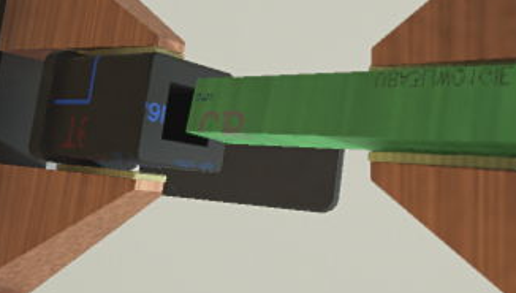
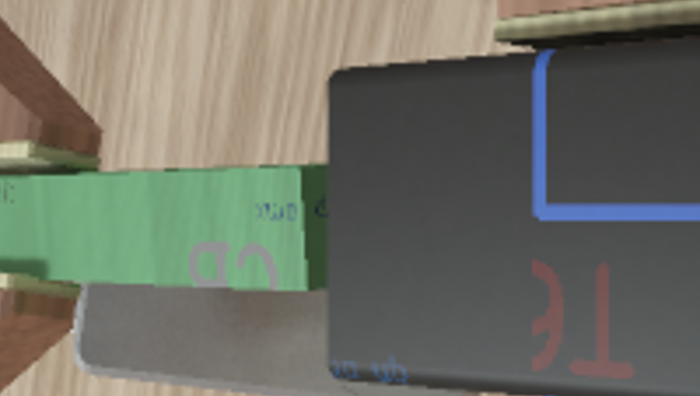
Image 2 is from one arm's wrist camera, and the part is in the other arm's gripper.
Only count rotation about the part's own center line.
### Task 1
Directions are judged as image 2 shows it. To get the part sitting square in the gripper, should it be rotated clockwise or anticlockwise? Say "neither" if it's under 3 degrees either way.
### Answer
Clockwise
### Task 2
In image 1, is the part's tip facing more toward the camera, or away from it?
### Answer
Away
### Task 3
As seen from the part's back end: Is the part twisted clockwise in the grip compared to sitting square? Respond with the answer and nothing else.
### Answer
Yes
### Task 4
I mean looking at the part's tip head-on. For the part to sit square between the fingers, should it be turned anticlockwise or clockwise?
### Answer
Clockwise
